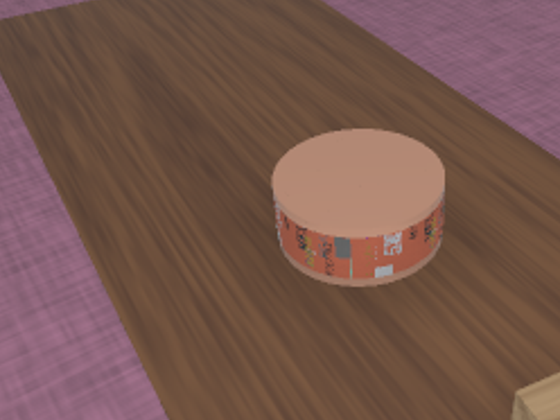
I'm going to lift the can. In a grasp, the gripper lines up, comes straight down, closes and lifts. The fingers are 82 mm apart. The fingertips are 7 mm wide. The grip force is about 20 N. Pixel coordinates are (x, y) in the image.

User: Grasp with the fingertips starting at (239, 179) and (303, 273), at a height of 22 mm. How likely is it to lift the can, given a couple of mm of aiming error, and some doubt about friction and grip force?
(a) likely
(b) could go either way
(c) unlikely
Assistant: c
